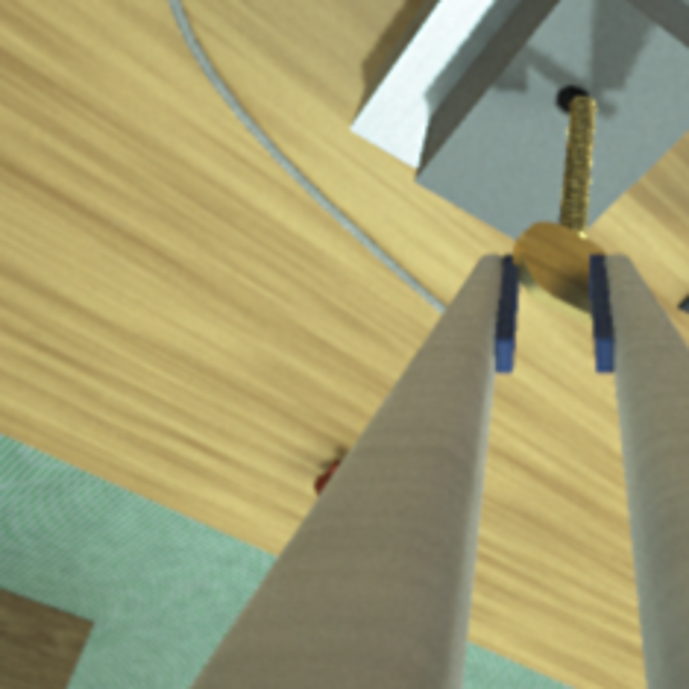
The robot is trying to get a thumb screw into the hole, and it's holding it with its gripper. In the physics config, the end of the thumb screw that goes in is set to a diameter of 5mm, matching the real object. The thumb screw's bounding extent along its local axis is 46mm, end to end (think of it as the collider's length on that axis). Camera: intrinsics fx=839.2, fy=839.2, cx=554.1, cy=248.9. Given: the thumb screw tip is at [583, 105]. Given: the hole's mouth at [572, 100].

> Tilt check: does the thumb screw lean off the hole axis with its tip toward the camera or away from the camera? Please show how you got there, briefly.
Tip at [583, 105]
30 mm back along its center line: [572, 230]
If it were straight, that would be at [588, 201]
The difference has a component of 30.9 px away from the camera
At about 4.81 px/mm, that's 30.9 / 4.81 = 6.4 mm
Its tail end leans asin(6.4 / 30) = 12° that way, so its tip points toward the camera
Final answer: Toward
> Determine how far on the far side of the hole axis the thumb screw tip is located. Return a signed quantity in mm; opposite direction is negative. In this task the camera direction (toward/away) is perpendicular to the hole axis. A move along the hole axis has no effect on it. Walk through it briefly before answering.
Tip at [583, 105], hole at [572, 100]
Gap along the axis ≈ 0.7 mm
Pushed straight in, it lands at [583, 103]
Its miss has a component of 3.1 px away from the camera
Scale that way ≈ 4.65 px/mm
Offset = 3.1 / 4.65 = 0.7 mm
Final answer: 0.7
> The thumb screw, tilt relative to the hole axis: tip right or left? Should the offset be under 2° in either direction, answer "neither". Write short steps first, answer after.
Tip at [583, 105]
30 mm back along its center line: [572, 230]
If it were straight, that would be at [588, 201]
The difference has a component of 17.1 px left
At about 6.12 px/mm, that's 17.1 / 6.12 = 2.8 mm
Its tail end leans asin(2.8 / 30) = 5° that way, so its tip points right
Final answer: Right
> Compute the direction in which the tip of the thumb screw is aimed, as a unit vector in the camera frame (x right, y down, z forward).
[0.08, -0.80, 0.60]
